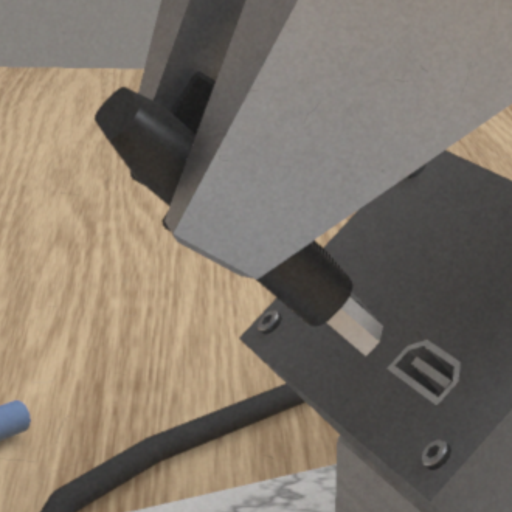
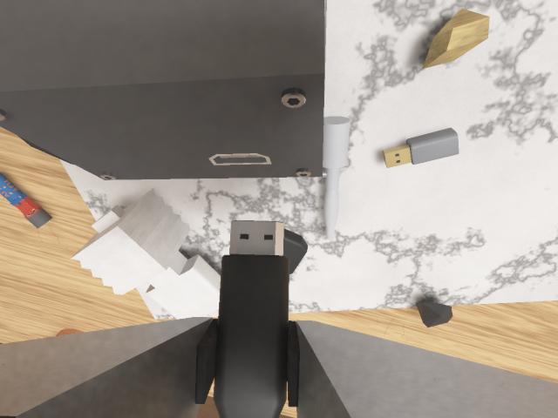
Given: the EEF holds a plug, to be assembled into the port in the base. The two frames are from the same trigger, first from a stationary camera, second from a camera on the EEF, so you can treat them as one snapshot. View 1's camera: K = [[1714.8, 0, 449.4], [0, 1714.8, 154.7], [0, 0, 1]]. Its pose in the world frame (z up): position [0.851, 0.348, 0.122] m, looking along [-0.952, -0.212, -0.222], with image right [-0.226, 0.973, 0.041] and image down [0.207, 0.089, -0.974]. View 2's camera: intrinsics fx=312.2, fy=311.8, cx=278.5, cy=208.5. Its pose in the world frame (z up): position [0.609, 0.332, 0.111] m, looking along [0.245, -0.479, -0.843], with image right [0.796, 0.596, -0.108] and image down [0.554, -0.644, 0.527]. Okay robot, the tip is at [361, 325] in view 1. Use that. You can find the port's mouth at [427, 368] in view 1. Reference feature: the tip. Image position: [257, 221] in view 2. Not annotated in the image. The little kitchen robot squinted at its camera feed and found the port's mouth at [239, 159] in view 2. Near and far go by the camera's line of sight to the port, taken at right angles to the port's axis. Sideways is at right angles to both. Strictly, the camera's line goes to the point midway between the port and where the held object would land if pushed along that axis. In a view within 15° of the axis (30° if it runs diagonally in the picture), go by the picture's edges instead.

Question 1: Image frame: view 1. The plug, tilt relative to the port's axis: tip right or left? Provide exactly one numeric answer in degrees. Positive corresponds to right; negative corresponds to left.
4
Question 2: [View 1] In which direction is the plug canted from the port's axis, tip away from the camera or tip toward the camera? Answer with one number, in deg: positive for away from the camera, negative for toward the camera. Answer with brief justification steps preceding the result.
If it were straight, the plug would be seen about 59° from end-on
It's seen about 59° from end-on
Its tail end leans 59 - 59 = 0°
Final answer: 0
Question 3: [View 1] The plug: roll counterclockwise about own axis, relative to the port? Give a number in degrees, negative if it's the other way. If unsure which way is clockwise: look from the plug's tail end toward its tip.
-8
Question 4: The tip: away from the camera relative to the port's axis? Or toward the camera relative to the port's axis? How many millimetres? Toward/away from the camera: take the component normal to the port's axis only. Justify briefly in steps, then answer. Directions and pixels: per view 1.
View 1: tip at [361, 325], port at [427, 368]
View 2: tip at [257, 221], port at [239, 159]
Let g be the gap along the axis, d the offset away from view 1's camera, and s the offset to the right in view 1
s ≈ -2.4 mm
In view 1 it looks 11.0 mm out along the axis: 0.84 g + 0.55 d = 11.0
In view 2 it looks 5.9 mm across the axis (right is positive): -0.98 d - 0.18 s = 5.9
Solving: g = 16.7 mm, d = -5.6 mm
Final answer: toward, 5.6 mm
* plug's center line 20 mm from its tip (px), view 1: [266, 242]
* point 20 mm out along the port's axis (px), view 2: [234, 231]
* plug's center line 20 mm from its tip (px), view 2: [254, 299]
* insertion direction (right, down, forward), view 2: [0.03, -0.97, 0.25]
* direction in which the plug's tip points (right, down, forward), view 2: [0.03, -0.98, 0.19]
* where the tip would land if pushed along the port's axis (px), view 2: [260, 162]
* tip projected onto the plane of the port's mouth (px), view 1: [430, 395]
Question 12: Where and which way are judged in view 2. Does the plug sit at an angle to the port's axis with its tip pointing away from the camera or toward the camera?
toward
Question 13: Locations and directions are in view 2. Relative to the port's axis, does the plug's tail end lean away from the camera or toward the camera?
away
